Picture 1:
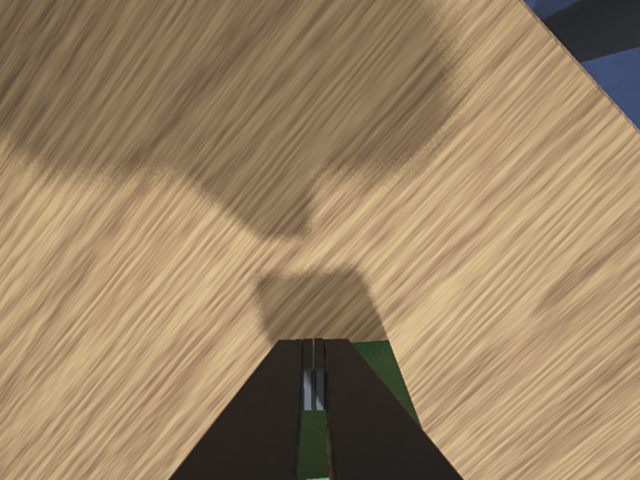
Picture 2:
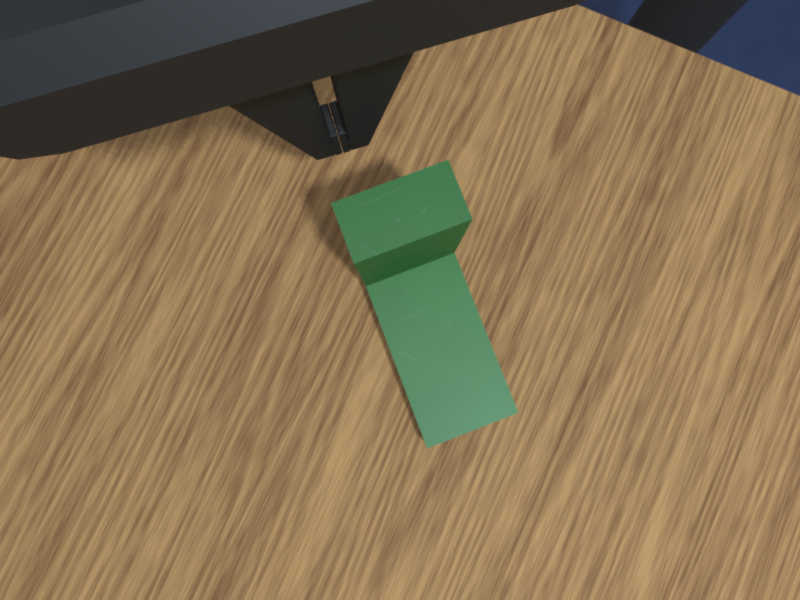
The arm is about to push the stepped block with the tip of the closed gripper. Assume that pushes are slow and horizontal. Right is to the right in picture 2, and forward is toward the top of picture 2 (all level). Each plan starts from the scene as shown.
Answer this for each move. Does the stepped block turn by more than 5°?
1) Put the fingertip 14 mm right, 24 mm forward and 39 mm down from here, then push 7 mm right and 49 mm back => No.
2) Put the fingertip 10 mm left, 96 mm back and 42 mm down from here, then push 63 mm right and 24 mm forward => Yes.
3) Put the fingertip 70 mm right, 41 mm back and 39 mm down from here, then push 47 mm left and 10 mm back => Yes.
